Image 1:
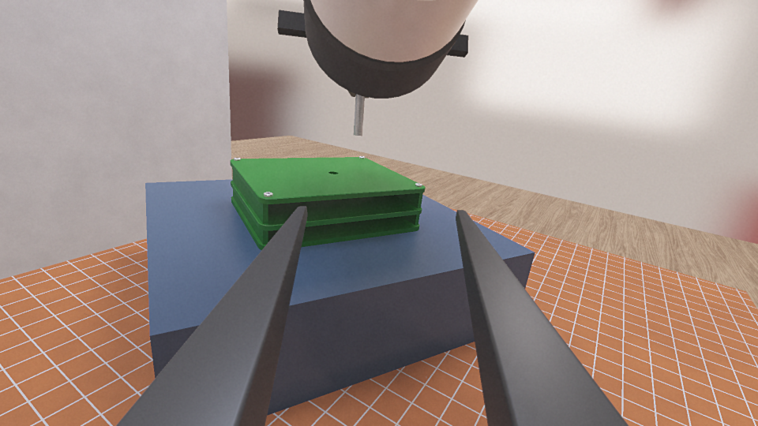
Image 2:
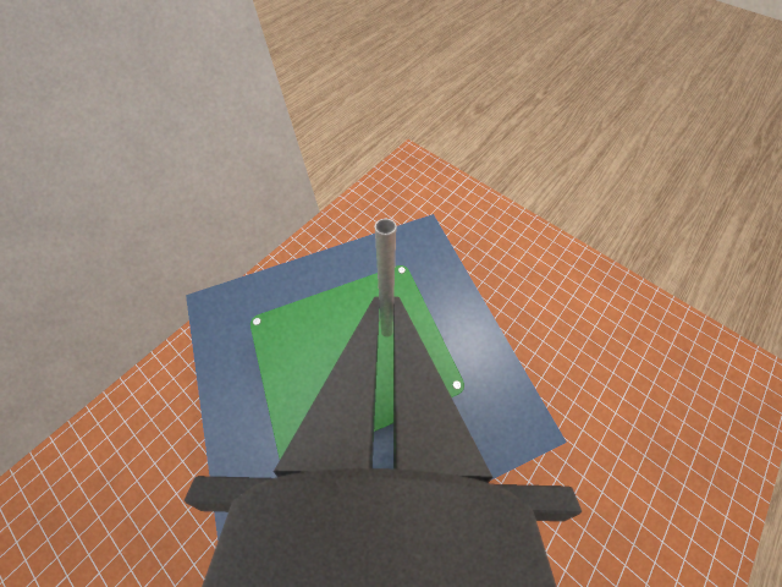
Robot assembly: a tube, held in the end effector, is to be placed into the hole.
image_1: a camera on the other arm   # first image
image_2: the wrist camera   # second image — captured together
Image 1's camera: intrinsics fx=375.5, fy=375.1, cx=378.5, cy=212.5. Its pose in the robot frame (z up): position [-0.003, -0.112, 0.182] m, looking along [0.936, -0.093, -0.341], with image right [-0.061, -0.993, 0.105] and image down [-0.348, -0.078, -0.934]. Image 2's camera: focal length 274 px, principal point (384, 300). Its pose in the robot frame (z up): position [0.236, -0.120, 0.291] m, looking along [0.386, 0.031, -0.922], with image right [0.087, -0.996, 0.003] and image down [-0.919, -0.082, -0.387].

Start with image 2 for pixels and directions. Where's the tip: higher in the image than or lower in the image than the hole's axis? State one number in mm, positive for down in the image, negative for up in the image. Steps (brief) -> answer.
Tip at (386, 331), hole at (361, 350)
Gap along the axis ≈ 28.6 mm
Pushed straight in, it lands at (386, 343)
Its miss has a component of 6.6 px up in the image
Scale that way ≈ 1.48 px/mm
Offset = 6.6 / 1.48 = 4.5 mm
Answer: -4.5

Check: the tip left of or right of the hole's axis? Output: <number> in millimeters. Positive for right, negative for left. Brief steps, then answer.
Tip at (386, 331), hole at (361, 350)
Gap along the axis ≈ 28.6 mm
Pushed straight in, it lands at (386, 343)
Its miss has a component of 24.6 px right
Scale that way ≈ 1.5 px/mm
Offset = 24.6 / 1.5 = 16.4 mm
Answer: 16.4

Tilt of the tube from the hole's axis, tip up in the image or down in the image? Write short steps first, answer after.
Tip at (386, 331)
50 mm back along its center line: (386, 284)
If it were straight, that would be at (388, 296)
The difference has a component of 13.0 px up in the image
At about 2.21 px/mm, that's 13.0 / 2.21 = 5.9 mm
Its top leans asin(5.9 / 50) = 7° that way, so its tip points down in the image
Answer: down
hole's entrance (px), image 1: (333, 172)
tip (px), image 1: (357, 135)
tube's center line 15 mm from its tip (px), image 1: (359, 114)
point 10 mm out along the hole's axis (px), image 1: (334, 159)
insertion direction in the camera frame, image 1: [-0.11, 0.93, 0.34]
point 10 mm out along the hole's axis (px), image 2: (360, 346)
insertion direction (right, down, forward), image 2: [0.00, 0.39, 0.92]
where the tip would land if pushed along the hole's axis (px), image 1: (354, 172)

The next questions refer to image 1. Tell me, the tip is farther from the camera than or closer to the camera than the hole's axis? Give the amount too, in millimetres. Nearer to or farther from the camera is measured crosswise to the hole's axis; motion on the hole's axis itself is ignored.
5.8 mm farther
